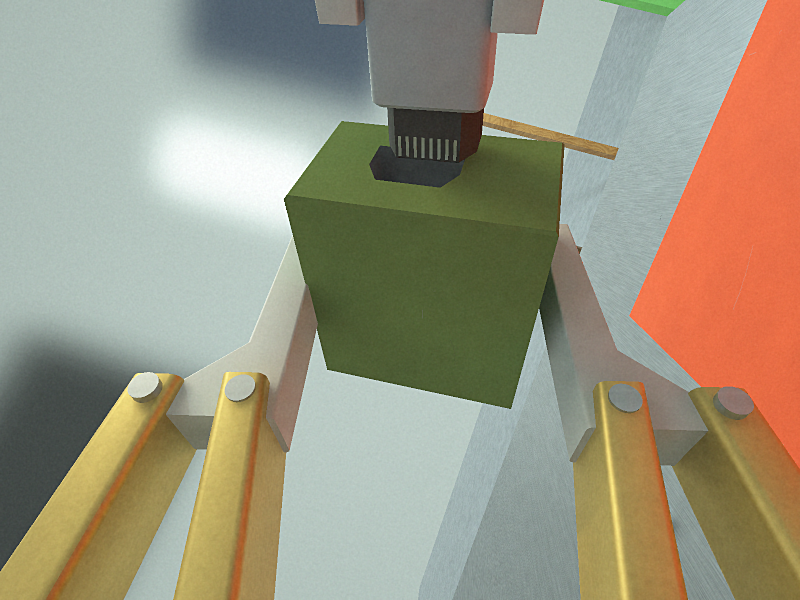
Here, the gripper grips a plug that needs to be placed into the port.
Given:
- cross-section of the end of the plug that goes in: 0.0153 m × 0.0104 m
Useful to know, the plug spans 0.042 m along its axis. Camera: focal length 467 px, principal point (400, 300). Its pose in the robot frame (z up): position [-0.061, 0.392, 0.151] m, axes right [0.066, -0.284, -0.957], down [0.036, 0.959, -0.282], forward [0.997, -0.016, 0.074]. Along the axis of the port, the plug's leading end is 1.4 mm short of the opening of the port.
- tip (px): (433, 146)
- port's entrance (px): (415, 166)
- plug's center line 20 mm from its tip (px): (434, 14)
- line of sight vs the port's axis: 59°
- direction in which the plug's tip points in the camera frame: [0.04, 0.71, 0.70]
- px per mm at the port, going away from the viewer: 3.2
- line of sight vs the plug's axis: 63°
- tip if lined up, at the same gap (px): (415, 158)
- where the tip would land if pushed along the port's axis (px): (433, 153)
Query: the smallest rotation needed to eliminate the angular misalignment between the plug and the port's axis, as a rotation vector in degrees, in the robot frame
[0, -1, -2]
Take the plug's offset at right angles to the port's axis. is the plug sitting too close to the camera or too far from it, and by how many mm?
too far from the camera, 3.9 mm
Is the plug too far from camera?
Yes
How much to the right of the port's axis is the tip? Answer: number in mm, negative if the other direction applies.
3.1
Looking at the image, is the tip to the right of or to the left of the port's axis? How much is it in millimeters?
right, 3.1 mm
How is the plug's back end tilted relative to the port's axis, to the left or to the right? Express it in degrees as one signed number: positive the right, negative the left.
-1
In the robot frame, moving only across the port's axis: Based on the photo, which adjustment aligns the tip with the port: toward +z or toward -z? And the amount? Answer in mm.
+z, 2.1 mm
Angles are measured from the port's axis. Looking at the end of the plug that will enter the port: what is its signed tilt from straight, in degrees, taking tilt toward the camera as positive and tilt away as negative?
2°
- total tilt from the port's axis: 2°
